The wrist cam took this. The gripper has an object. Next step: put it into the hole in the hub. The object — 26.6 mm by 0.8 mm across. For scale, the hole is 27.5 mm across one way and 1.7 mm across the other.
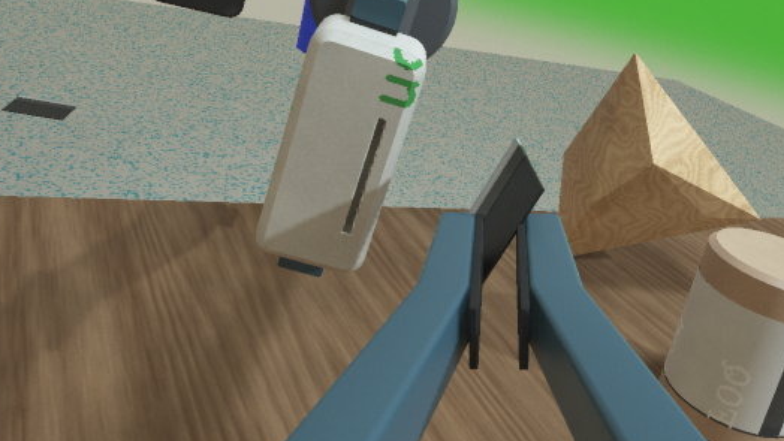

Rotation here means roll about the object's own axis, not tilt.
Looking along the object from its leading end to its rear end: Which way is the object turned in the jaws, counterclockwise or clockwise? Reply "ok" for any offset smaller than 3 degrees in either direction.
Counterclockwise
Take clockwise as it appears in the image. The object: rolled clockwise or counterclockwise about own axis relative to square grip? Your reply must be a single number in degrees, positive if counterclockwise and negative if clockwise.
-31.0
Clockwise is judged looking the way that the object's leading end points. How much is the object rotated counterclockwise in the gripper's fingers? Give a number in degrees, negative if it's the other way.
-31.0
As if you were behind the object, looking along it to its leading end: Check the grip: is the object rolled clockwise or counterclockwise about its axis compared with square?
Clockwise
